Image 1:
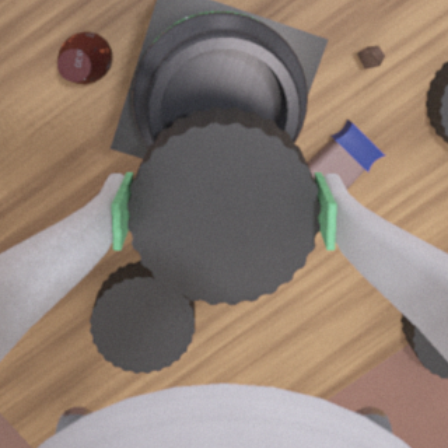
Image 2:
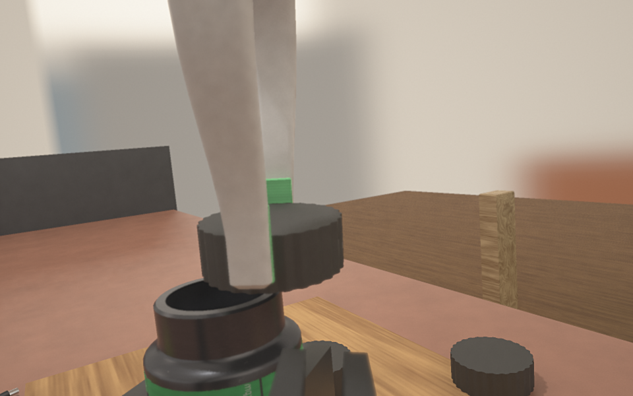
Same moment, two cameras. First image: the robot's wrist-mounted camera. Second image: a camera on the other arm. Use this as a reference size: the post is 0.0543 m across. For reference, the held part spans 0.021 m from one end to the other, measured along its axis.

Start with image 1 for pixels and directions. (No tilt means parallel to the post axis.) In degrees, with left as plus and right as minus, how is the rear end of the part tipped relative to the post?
+4°
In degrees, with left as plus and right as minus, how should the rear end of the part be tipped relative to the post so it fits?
-4°
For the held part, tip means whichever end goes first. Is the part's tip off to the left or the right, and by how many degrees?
The right, 4°
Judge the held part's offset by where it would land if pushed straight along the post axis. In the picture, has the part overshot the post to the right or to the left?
It has overshot to the left.
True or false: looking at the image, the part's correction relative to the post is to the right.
True
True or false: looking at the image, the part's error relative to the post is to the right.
False
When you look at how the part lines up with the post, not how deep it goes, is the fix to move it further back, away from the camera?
No
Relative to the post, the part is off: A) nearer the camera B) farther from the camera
B
